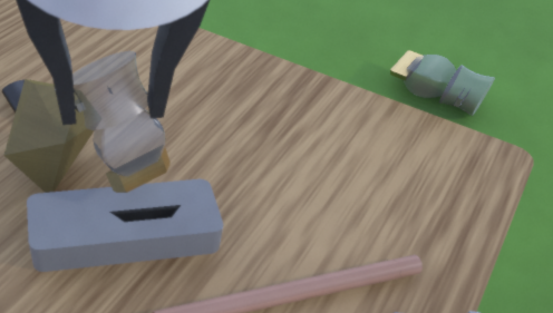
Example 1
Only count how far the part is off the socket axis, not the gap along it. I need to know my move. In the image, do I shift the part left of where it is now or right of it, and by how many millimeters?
Right of it, 1.4 mm
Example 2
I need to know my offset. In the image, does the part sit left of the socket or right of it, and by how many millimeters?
Left of it, 1.4 mm
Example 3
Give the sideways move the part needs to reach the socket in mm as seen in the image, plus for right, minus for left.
+1.4 mm
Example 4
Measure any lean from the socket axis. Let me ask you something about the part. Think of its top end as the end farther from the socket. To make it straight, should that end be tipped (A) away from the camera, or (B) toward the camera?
B
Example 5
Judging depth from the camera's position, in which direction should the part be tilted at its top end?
Toward the camera's position
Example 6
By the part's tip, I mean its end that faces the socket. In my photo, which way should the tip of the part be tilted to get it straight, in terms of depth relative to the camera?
Away from the camera
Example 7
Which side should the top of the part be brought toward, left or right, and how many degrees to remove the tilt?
Right, 20°
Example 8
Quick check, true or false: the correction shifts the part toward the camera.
True
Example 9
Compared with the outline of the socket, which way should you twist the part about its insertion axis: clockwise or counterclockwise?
Twist it clockwise.
